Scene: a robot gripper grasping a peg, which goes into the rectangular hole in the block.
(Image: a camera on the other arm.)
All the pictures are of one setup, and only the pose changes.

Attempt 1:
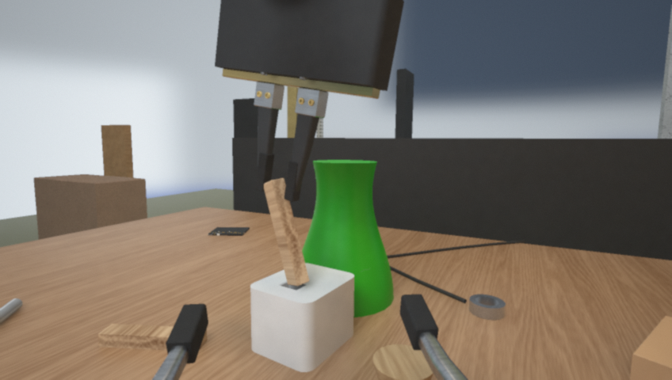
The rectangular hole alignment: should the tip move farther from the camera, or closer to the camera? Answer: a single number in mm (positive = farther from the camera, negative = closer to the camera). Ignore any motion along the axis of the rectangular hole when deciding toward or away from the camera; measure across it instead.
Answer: 4
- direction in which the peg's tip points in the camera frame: [0.25, 0.97, -0.04]
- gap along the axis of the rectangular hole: 3 mm

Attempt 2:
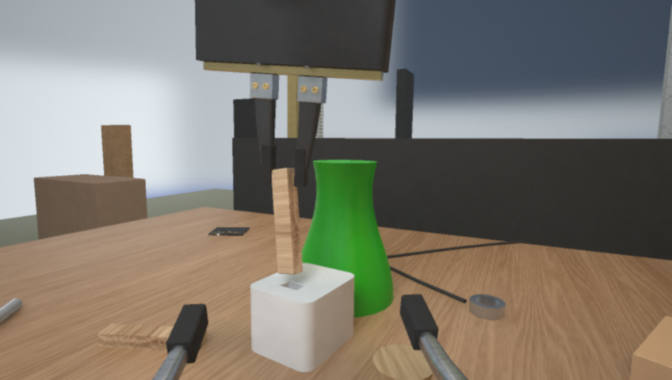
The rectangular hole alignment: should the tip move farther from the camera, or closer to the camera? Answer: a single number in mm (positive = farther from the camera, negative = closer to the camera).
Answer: -2
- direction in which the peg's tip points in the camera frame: [0.07, 1.00, -0.05]
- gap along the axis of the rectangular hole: 8 mm

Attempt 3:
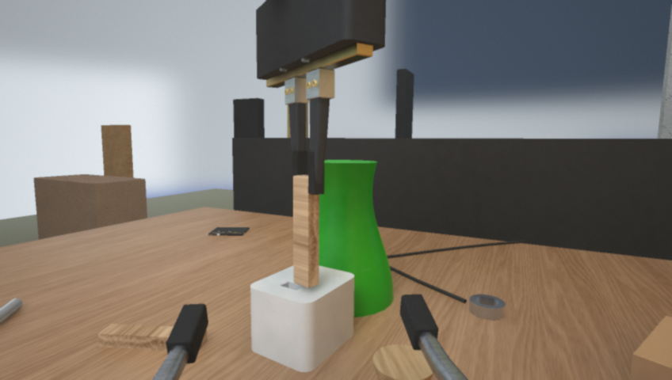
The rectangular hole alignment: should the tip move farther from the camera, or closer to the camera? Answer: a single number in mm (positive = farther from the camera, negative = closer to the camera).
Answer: 10
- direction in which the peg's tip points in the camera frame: [-0.01, 0.99, 0.11]
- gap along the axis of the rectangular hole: 4 mm

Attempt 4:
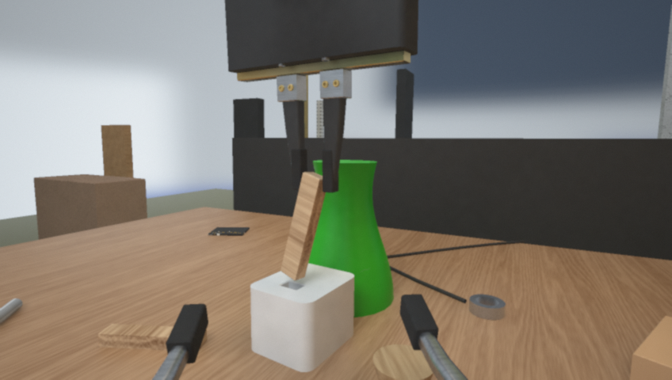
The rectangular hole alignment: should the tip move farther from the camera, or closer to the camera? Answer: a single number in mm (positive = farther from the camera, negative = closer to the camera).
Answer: 0
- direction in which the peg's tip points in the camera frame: [-0.24, 0.94, 0.24]
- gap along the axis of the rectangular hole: 8 mm

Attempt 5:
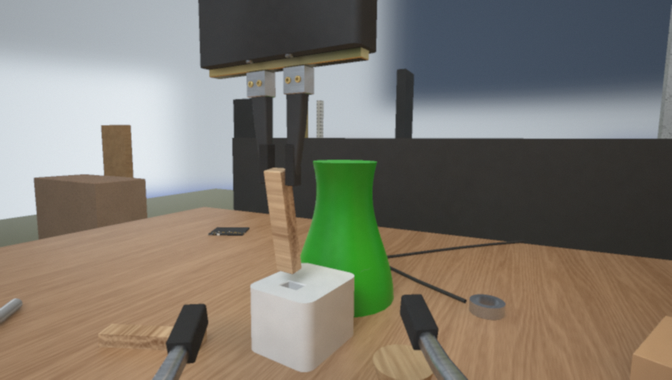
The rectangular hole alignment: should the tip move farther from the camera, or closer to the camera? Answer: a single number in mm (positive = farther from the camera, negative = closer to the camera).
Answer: -6
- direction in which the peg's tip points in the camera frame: [0.08, 0.96, 0.25]
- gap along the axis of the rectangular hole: 9 mm

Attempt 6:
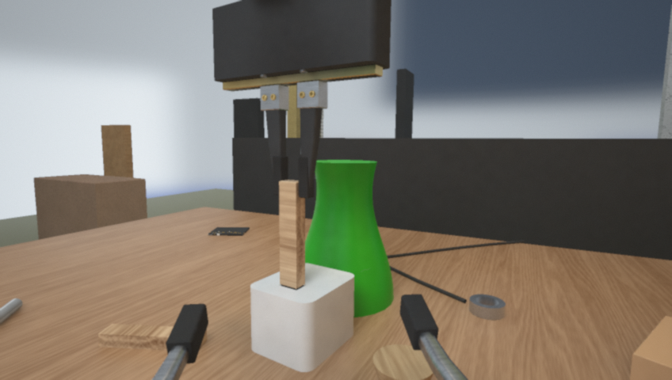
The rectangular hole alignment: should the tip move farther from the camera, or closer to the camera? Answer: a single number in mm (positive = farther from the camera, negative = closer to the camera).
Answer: 0
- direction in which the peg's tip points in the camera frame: [-0.01, 0.99, 0.11]
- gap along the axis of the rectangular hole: 0 mm

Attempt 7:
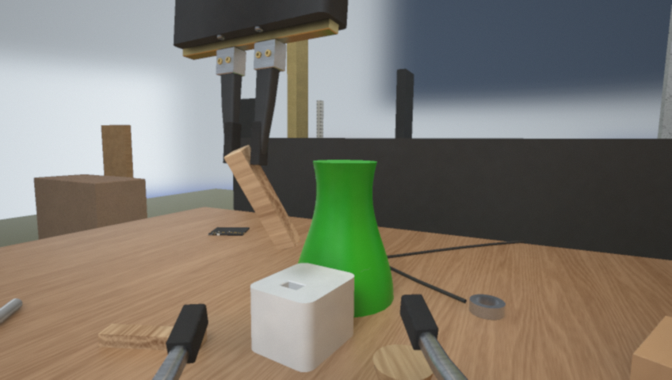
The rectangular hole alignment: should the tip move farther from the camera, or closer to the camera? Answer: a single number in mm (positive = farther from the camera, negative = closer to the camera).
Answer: 1
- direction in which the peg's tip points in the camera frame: [0.42, 0.86, 0.29]
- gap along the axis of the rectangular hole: 30 mm

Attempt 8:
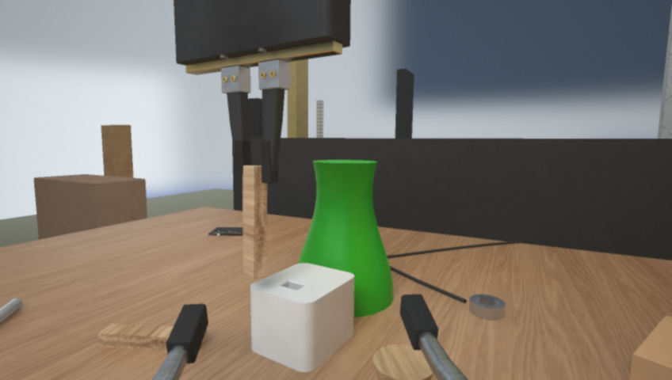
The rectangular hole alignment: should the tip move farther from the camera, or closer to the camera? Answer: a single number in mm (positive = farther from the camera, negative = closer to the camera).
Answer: 6
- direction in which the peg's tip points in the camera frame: [-0.02, 1.00, 0.07]
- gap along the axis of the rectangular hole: 11 mm
